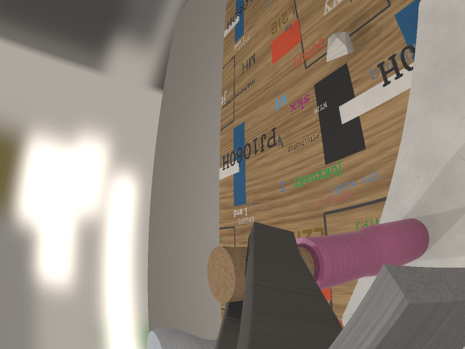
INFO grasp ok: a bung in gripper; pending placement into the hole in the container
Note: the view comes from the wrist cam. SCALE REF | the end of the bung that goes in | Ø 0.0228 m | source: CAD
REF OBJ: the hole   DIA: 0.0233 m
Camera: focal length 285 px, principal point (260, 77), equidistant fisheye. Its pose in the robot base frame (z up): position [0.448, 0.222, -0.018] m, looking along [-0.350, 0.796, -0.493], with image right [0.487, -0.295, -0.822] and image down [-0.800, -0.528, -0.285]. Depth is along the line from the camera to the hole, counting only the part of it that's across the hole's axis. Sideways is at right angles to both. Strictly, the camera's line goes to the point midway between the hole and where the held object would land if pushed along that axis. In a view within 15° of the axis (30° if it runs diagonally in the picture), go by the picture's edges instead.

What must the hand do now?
It's lined up and straight, so slide it straight in.
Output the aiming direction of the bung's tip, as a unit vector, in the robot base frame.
[0.01, 0.00, -1.00]
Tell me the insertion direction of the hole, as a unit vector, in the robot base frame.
[0.00, 0.00, -1.00]
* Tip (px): (299, 266)
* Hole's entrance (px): (302, 265)
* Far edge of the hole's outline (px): (287, 268)
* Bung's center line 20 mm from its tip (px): (264, 271)
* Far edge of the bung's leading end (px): (286, 268)
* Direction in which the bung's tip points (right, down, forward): [0.82, 0.28, 0.49]
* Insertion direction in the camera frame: [0.82, 0.28, 0.49]
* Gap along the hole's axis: 2.0 mm
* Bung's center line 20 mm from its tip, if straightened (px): (264, 271)
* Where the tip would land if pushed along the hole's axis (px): (302, 266)
